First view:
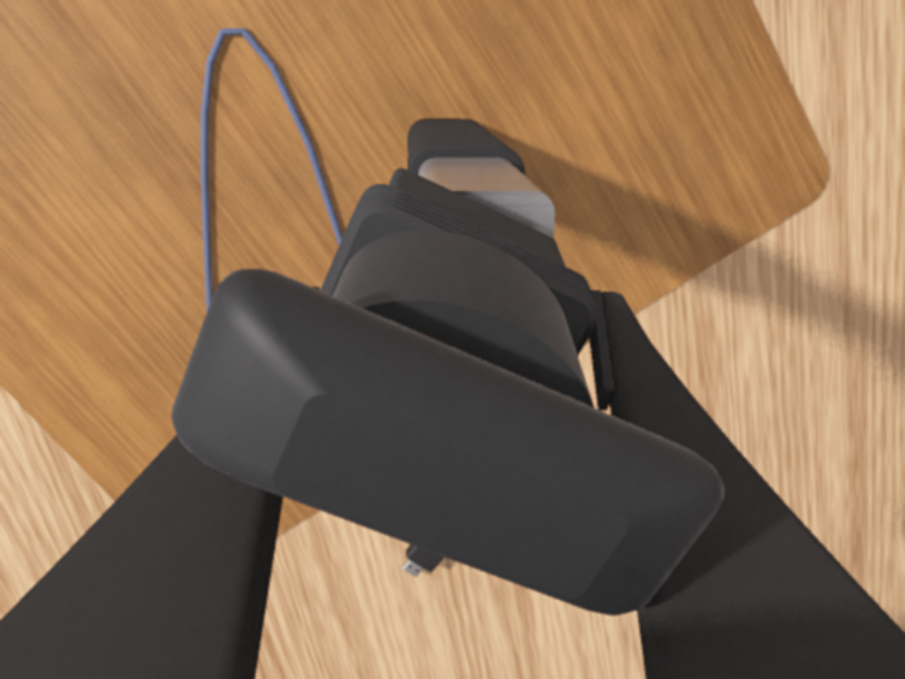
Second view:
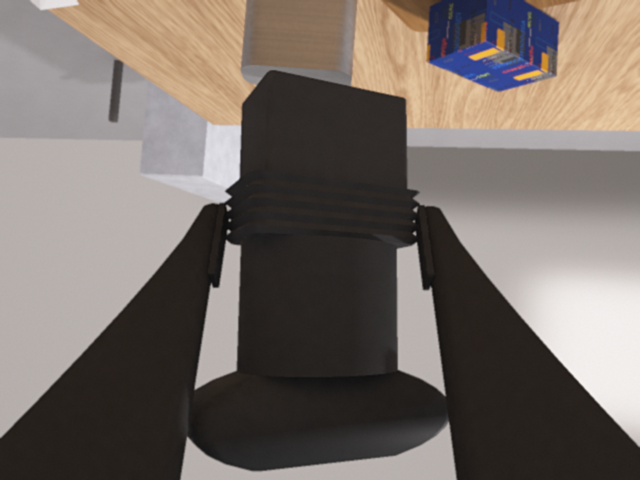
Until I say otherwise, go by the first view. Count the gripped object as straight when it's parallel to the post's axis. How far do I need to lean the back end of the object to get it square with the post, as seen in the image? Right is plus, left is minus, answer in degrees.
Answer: 4°
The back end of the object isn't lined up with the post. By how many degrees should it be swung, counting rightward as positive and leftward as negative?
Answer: +4°
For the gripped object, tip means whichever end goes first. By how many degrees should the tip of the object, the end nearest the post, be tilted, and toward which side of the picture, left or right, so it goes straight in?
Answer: 4° to the left
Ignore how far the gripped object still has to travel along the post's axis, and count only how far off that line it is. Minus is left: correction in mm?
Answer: 5.8 mm
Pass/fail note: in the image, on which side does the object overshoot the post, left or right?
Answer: Left
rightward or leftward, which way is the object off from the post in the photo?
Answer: leftward
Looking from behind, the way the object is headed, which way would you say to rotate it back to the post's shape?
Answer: Counterclockwise.
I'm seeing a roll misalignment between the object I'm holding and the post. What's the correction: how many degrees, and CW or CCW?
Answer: 25° CCW
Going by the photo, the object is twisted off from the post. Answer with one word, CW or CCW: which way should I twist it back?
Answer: CCW
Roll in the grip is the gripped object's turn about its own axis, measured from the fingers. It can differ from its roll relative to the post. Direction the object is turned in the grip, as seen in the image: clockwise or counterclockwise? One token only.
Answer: clockwise
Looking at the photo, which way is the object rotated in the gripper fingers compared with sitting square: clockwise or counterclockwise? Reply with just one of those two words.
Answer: clockwise
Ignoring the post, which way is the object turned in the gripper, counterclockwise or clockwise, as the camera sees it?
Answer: It's turned clockwise in the gripper.
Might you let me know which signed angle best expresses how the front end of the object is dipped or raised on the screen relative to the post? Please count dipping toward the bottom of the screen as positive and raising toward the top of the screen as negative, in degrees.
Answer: -5°
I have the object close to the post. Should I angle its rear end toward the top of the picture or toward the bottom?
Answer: Top
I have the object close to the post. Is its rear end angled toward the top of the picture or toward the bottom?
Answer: Bottom
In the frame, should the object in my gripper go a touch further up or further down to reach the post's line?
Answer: up
